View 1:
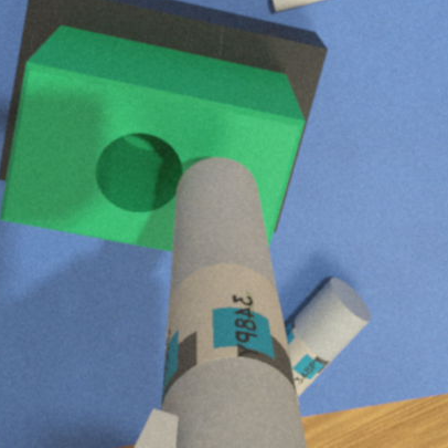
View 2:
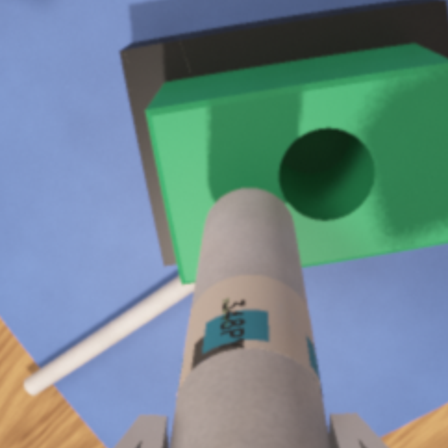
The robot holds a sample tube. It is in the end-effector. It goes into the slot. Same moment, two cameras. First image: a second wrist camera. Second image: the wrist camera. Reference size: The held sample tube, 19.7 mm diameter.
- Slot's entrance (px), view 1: [139, 173]
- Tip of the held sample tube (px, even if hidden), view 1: [217, 193]
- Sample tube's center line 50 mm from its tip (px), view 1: [226, 343]
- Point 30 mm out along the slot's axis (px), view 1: [125, 239]
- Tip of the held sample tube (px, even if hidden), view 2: [249, 229]
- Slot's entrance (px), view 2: [327, 175]
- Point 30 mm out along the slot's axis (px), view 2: [344, 221]
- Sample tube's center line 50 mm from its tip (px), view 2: [249, 353]
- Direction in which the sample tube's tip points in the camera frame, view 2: [0.03, -0.28, 0.96]
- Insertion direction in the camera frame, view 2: [0.03, -0.27, 0.96]
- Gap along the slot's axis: 12.7 mm
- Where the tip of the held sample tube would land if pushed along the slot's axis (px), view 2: [249, 209]
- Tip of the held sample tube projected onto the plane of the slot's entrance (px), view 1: [216, 169]

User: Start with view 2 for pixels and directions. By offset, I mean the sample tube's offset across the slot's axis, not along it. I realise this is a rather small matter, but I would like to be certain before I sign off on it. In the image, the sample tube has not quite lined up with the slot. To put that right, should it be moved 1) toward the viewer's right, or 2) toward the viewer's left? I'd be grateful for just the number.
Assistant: 1

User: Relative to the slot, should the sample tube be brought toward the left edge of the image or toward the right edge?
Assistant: It should be brought toward the right edge.

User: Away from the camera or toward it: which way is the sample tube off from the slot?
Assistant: away

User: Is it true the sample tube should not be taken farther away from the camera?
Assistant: Yes

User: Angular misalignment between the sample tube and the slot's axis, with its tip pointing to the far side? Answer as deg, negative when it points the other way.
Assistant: 0

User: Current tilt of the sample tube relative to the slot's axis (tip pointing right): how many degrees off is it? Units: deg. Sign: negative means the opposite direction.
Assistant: 0

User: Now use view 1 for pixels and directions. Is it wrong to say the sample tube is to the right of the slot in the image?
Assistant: No

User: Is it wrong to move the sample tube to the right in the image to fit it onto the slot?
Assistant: Yes
